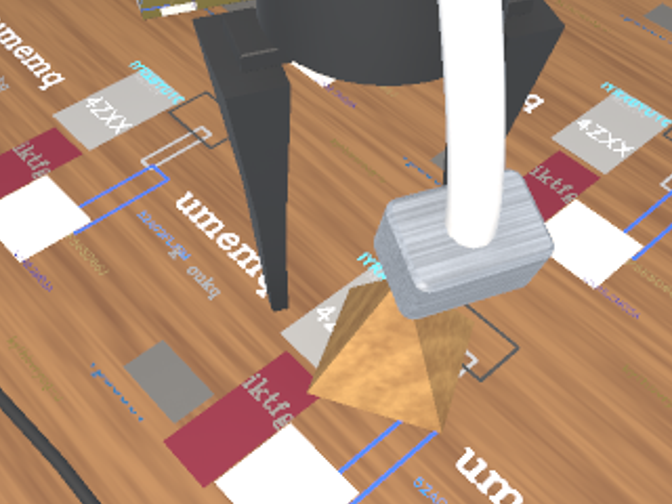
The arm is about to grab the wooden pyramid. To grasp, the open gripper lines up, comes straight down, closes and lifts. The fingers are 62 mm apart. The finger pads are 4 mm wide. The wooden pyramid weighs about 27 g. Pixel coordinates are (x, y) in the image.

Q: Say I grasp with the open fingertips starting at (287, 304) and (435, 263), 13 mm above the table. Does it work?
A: No
